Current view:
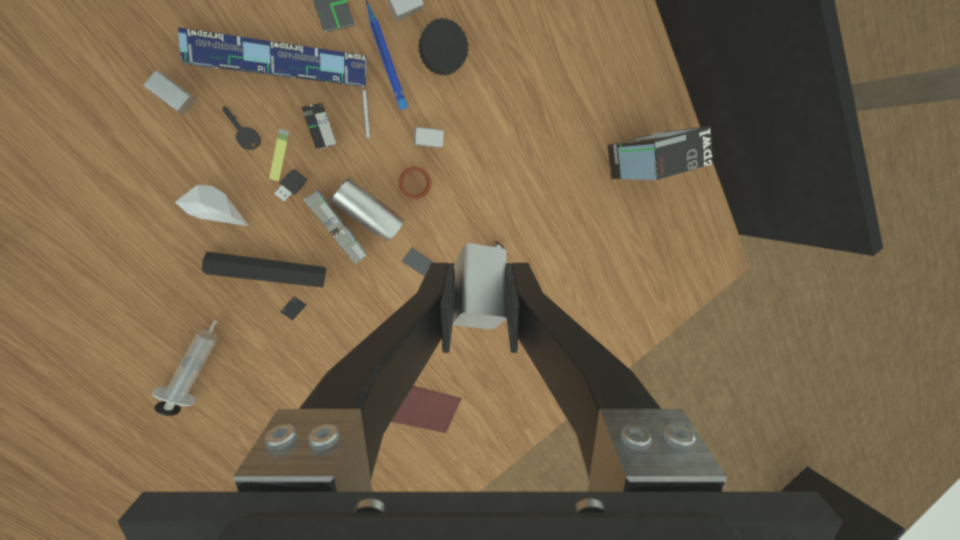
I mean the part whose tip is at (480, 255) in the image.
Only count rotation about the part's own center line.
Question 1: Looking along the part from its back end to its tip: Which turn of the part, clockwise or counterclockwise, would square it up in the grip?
Counterclockwise
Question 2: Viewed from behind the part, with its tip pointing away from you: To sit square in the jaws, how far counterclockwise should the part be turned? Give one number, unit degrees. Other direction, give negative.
16
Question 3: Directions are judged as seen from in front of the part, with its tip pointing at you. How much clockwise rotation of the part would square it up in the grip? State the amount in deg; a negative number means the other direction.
16
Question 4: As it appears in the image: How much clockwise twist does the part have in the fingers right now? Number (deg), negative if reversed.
16
